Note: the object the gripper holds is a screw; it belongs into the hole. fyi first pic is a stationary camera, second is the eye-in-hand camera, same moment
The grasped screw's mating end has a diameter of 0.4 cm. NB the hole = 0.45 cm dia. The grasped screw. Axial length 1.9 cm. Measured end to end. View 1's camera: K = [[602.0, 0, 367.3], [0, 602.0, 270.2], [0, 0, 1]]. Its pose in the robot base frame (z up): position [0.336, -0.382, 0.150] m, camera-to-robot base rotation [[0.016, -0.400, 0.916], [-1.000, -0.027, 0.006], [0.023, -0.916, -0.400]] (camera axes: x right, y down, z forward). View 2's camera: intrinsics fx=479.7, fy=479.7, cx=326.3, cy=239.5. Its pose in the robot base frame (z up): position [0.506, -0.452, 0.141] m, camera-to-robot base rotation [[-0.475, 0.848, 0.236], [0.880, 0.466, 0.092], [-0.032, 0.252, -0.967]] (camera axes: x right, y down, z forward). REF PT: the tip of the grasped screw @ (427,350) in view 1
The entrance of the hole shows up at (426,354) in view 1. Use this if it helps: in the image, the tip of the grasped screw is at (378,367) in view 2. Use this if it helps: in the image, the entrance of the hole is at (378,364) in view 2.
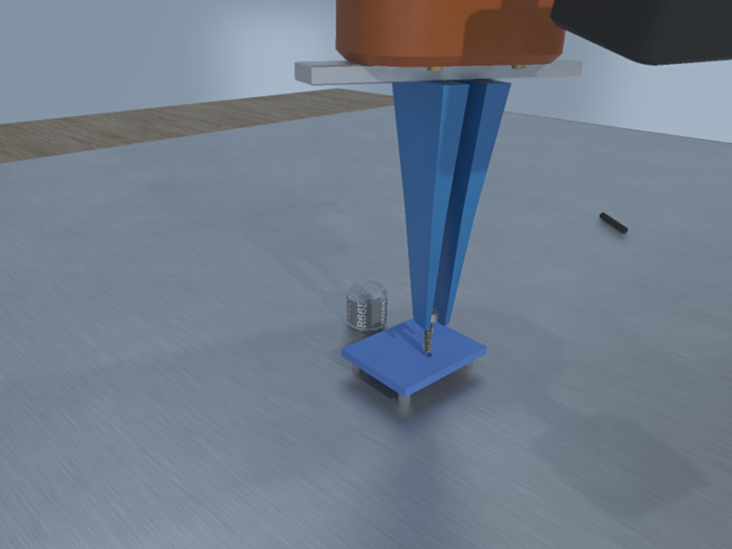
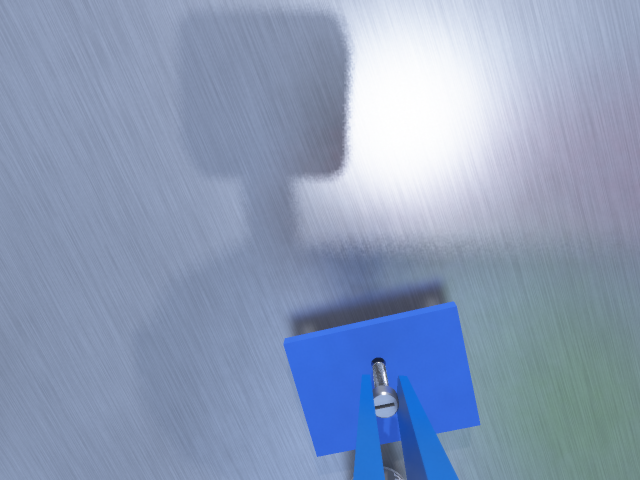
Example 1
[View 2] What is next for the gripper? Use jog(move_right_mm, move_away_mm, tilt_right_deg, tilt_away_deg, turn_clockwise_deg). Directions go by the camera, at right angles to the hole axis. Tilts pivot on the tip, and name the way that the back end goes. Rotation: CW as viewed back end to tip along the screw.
jog(0.0, 0.0, 0, 0, 0)
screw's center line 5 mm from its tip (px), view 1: (427,340)
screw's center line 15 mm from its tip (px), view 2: (383,396)
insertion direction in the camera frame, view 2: [0.03, -0.25, 0.97]
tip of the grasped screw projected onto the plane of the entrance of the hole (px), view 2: (378,364)
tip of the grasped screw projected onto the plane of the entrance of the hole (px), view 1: (426,354)
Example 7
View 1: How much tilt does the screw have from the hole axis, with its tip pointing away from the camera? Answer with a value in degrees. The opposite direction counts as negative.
0
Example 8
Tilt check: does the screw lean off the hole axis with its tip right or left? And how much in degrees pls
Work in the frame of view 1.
0°
